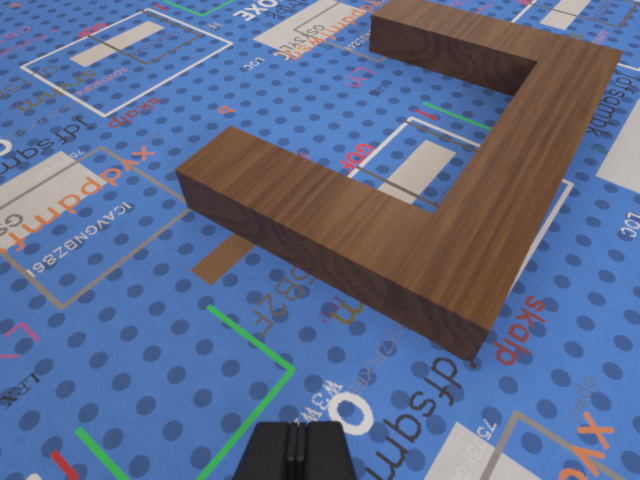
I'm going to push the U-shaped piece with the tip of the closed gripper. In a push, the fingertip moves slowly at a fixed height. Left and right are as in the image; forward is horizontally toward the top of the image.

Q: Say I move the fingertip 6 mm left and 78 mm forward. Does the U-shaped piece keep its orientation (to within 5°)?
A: No.

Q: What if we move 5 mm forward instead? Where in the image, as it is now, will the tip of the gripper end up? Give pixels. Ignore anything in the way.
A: [298, 426]

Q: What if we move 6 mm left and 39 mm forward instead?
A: [282, 307]
